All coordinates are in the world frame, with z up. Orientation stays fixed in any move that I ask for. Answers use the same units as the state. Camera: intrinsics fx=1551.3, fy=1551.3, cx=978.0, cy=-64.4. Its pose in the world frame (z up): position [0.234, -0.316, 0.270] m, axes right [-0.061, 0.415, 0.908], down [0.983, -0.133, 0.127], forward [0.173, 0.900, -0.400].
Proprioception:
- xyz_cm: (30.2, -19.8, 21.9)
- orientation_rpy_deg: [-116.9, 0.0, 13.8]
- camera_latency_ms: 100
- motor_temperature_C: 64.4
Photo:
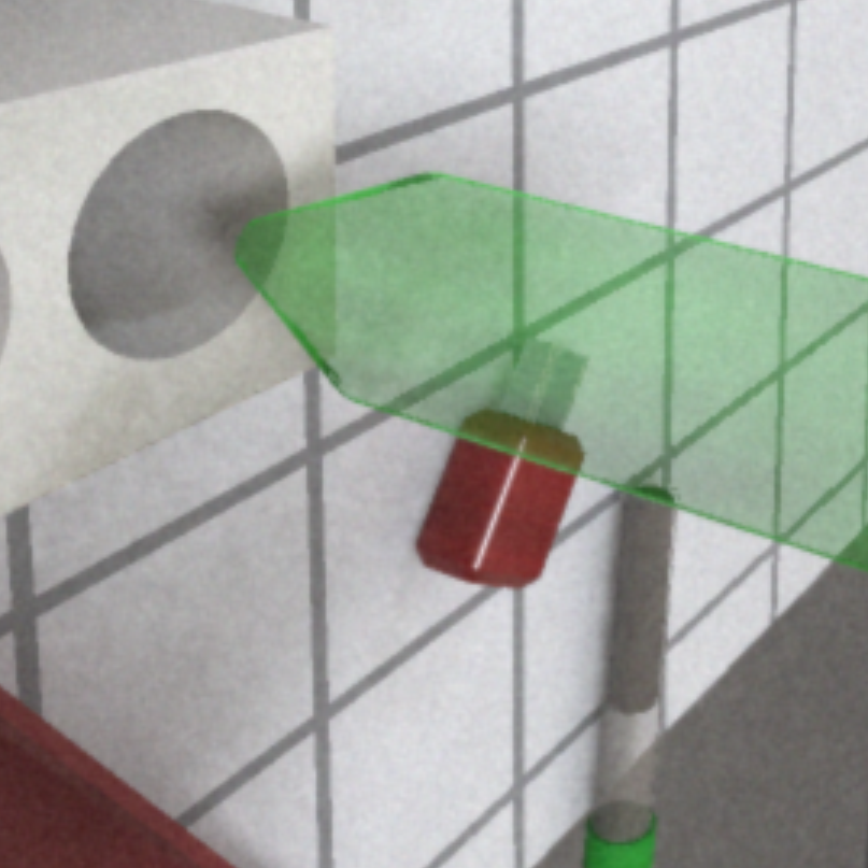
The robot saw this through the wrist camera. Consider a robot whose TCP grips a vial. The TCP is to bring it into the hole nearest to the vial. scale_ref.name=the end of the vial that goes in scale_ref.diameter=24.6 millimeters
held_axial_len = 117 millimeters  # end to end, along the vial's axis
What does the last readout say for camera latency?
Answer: 100 ms

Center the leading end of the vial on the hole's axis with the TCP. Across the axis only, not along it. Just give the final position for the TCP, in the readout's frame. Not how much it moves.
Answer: (30.2, -19.9, 21.9)

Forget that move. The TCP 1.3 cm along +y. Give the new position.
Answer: (30.2, -18.5, 21.9)
